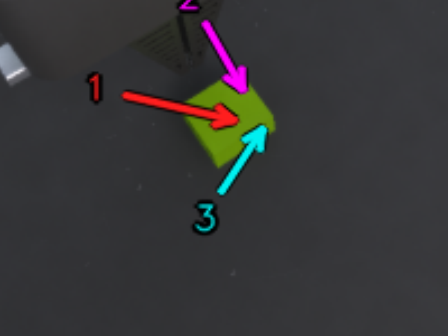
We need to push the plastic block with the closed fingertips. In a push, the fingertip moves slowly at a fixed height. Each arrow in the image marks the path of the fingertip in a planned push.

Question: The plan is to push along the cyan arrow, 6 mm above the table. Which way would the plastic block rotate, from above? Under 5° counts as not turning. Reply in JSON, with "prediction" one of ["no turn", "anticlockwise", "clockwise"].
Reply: {"prediction": "anticlockwise"}
